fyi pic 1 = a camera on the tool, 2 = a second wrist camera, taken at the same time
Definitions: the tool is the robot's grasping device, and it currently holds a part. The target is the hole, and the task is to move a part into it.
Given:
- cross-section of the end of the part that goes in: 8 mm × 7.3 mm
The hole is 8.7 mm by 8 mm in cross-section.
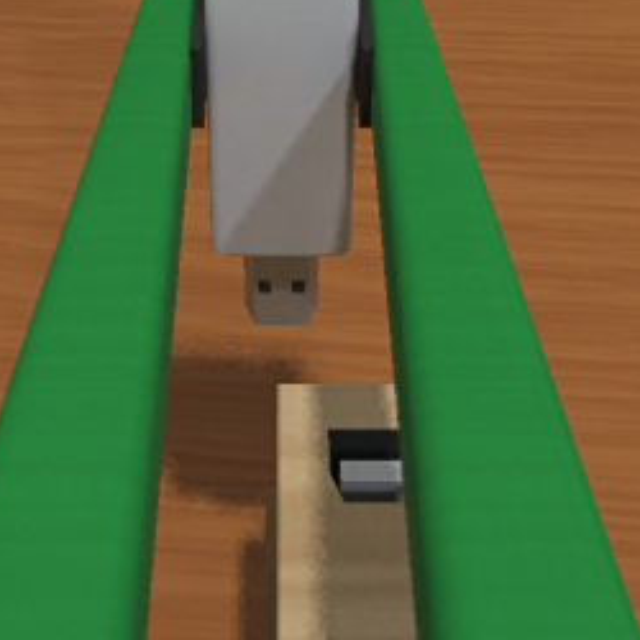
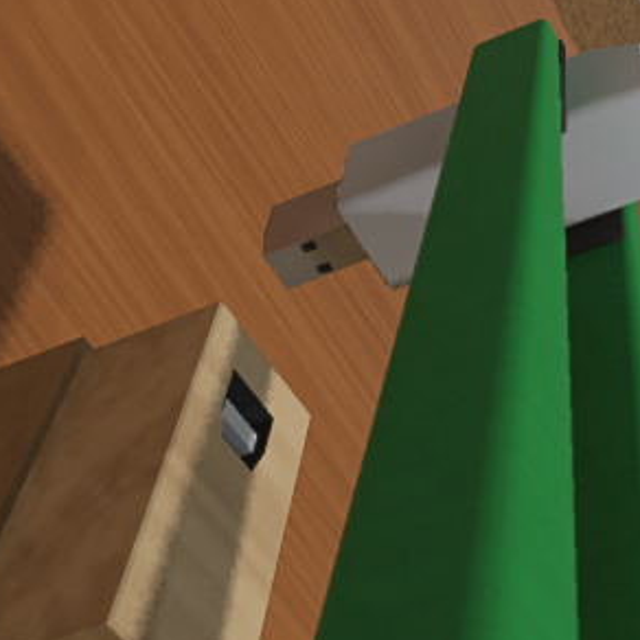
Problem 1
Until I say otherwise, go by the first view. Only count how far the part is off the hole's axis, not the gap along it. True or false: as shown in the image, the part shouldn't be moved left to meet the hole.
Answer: True
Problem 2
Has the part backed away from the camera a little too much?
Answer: Yes
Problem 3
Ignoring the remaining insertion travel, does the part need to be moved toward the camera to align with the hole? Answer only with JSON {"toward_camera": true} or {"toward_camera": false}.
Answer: {"toward_camera": true}
